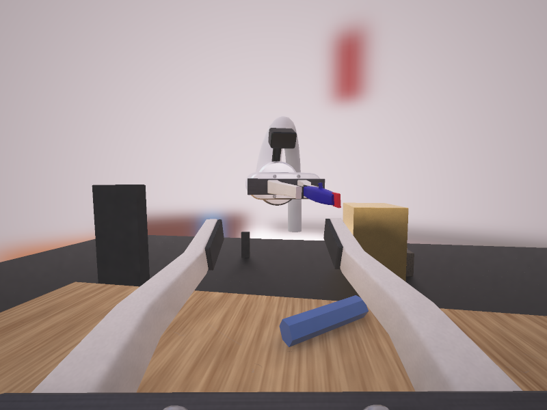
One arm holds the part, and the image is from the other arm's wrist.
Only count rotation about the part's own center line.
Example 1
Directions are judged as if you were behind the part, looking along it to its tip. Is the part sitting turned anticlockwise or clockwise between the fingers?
Clockwise

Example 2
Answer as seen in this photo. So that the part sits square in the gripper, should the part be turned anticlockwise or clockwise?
Clockwise
